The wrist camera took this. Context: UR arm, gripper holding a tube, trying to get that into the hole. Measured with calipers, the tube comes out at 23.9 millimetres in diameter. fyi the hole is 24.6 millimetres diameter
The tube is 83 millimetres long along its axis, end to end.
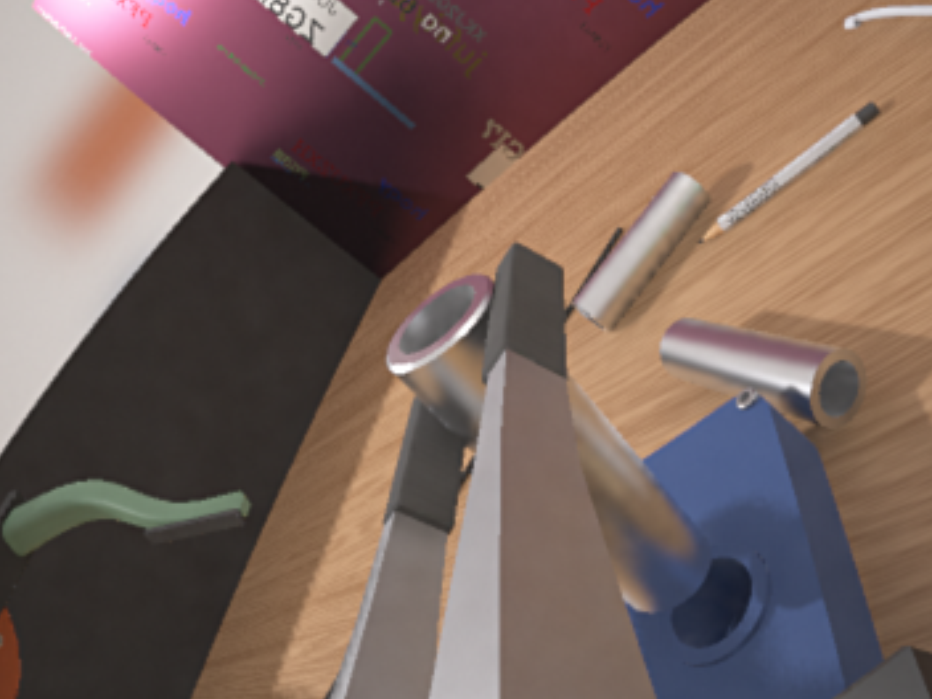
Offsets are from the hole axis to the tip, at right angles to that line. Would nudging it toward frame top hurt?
Yes
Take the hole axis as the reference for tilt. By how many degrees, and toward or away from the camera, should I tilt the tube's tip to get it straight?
7 degrees, toward the camera.
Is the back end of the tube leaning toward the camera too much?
Yes
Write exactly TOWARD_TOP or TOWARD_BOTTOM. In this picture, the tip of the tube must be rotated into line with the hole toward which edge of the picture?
TOWARD_TOP
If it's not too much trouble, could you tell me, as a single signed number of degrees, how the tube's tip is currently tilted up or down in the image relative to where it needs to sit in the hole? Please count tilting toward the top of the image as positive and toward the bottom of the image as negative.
-9°
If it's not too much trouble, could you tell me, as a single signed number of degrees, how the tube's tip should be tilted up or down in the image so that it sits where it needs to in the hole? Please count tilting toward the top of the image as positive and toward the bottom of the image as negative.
+9°
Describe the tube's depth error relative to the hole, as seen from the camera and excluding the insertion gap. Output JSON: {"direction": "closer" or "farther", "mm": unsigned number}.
{"direction": "farther", "mm": 2}
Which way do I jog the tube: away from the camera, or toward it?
toward
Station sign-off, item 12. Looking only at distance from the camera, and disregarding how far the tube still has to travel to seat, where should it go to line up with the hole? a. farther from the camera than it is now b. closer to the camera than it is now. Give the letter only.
b
